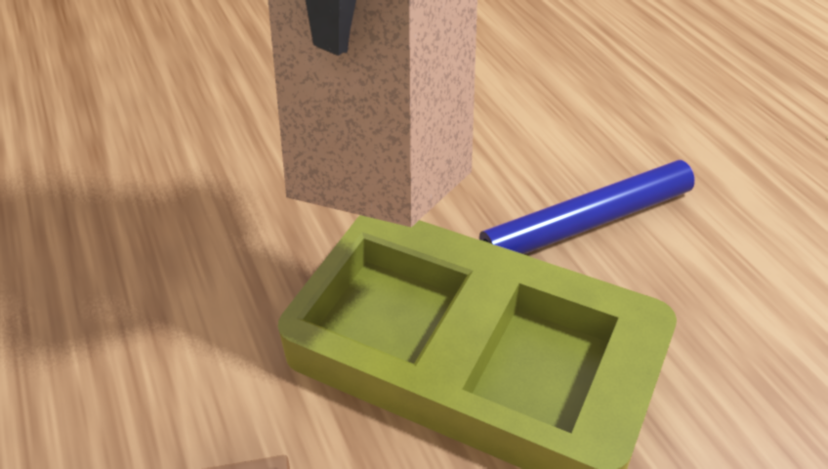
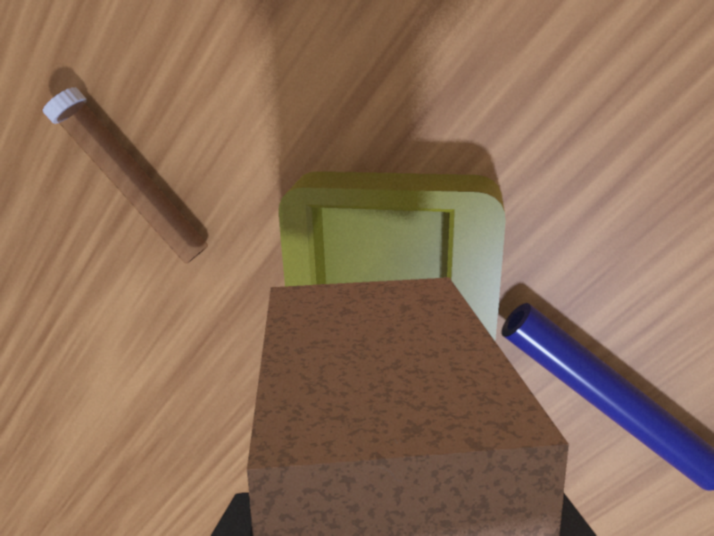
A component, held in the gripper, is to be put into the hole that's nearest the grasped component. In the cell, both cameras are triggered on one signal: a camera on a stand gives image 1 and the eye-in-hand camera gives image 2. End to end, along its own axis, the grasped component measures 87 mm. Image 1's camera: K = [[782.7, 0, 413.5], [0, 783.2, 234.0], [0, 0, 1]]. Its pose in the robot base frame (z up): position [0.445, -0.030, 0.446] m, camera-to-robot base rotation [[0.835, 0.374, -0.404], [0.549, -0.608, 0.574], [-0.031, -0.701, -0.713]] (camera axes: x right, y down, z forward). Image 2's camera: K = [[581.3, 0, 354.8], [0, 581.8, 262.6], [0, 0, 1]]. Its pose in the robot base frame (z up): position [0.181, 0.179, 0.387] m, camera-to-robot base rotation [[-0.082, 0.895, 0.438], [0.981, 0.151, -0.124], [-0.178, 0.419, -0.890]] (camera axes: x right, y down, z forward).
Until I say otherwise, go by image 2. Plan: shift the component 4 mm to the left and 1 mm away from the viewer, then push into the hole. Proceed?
No. Swing the component's rear end 13.2° to the left and 10.5° away from the viewer, pivoting on its leading end. Then make that move, and push it straight in.
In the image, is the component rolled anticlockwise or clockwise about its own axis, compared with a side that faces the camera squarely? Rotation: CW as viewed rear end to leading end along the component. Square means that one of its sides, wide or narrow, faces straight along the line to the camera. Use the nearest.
Clockwise
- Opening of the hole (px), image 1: (386, 293)
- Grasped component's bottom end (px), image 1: (382, 184)
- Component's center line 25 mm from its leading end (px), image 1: (380, 127)
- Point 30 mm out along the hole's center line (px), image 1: (382, 250)
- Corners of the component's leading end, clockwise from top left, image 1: (286, 197), (358, 149), (471, 171), (411, 227)
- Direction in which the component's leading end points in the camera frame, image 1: [0.01, 0.88, 0.48]
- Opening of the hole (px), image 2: (379, 274)
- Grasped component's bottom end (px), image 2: (362, 362)
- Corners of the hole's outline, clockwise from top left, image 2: (310, 209), (449, 213), (444, 336), (318, 327)
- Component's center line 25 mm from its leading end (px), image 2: (371, 403)
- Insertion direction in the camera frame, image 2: [0.18, -0.42, 0.89]
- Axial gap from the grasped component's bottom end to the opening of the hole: 66 mm
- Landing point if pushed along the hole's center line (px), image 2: (388, 274)
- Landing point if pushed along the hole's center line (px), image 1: (390, 288)
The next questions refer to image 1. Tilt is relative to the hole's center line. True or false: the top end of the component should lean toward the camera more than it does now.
True
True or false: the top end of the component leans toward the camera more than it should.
False
